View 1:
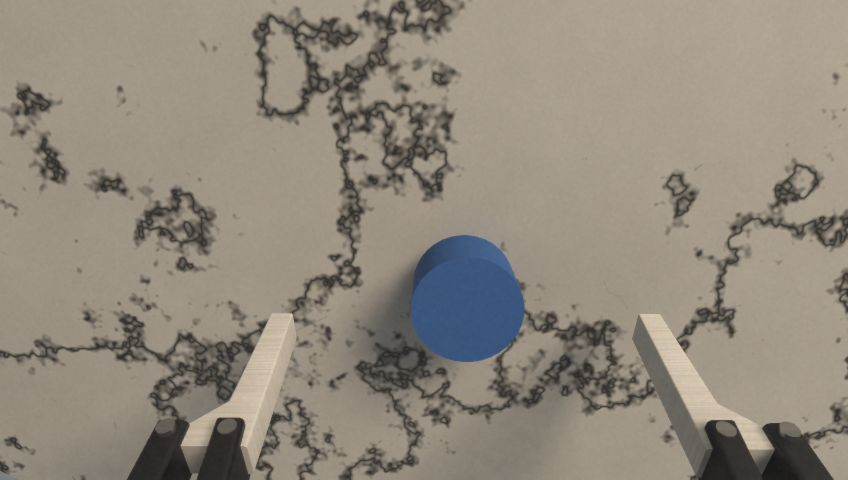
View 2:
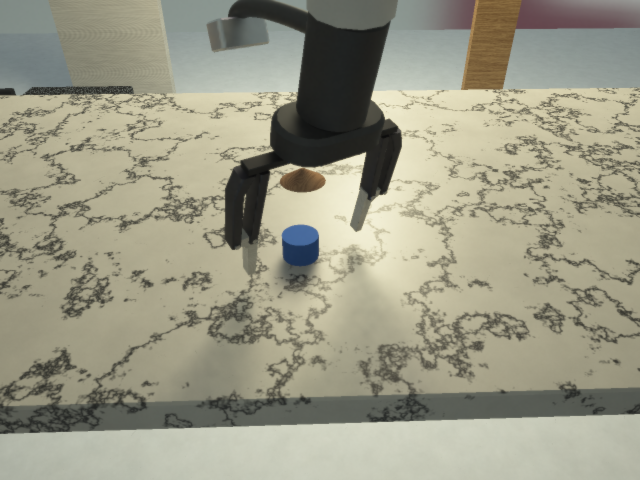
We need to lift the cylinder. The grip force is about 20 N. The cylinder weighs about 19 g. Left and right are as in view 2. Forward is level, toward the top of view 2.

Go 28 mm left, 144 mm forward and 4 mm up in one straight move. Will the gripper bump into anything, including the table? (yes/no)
no
